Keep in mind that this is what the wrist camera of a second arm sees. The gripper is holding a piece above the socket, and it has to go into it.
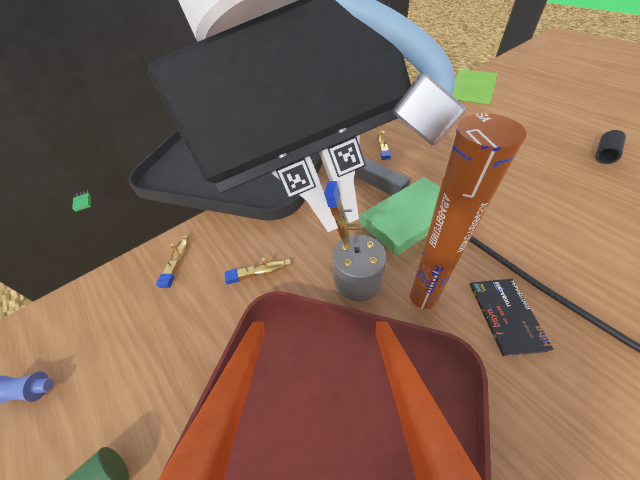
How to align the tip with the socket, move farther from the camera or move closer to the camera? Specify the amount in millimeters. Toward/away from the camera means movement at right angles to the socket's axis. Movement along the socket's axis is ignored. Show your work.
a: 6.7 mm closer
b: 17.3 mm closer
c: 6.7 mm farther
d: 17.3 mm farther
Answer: Tip at (347, 246), socket at (357, 249)
Gap along the axis ≈ 11.7 mm
Pushed straight in, it lands at (347, 256)
Its miss has a component of 7.5 px closer to the camera
Scale that way ≈ 1.12 px/mm
Offset = 7.5 / 1.12 = 6.7 mm
=> c
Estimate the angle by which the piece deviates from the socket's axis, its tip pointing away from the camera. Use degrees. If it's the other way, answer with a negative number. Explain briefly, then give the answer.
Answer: Tip at (347, 246)
50 mm back along its center line: (332, 192)
If it were straight, that would be at (348, 189)
The difference has a component of 2.3 px closer to the camera
At about 1.21 px/mm, that's 2.3 / 1.21 = 1.9 mm
Its tail end leans asin(1.9 / 50) = 2° that way, so its tip points farther from the camera
=> 2
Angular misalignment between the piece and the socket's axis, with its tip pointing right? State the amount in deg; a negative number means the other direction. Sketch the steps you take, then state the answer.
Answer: Tip at (347, 246)
50 mm back along its center line: (332, 192)
If it were straight, that would be at (348, 189)
The difference has a component of 16.2 px left
At about 1.84 px/mm, that's 16.2 / 1.84 = 8.8 mm
Its tail end leans asin(8.8 / 50) = 10° that way, so its tip points right
=> 10
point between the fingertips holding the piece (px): (341, 224)
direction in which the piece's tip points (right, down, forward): [0.25, 0.61, 0.76]
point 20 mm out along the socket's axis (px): (358, 231)
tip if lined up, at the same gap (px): (357, 239)
